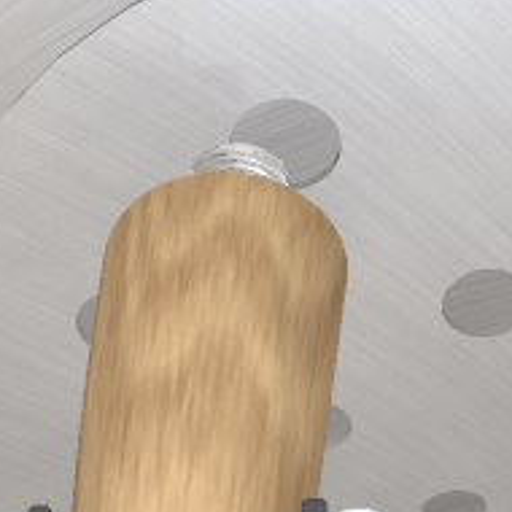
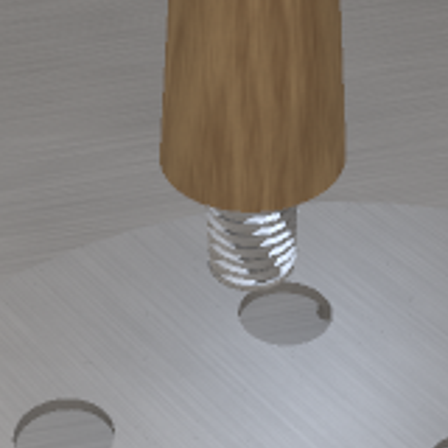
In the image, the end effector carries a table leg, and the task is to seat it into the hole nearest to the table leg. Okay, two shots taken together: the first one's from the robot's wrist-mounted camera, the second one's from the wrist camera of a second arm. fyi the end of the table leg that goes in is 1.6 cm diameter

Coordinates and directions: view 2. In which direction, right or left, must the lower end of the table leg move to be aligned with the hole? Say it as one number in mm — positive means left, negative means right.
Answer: -6.6

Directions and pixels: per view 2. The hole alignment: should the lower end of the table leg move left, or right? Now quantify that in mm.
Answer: 6.6 mm right

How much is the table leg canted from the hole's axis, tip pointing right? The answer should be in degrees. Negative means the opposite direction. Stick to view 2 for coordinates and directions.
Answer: 1

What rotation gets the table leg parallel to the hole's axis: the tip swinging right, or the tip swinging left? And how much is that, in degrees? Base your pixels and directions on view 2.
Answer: 1° left
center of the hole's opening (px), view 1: (285, 146)
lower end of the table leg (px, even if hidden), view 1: (239, 185)
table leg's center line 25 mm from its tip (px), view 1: (223, 285)
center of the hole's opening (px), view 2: (285, 312)
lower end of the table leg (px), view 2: (251, 264)
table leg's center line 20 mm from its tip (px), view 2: (252, 169)
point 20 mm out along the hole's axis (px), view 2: (290, 225)
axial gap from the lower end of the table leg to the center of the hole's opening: 11.2 mm
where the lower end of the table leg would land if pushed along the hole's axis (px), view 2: (250, 311)
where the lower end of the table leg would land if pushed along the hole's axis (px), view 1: (243, 152)
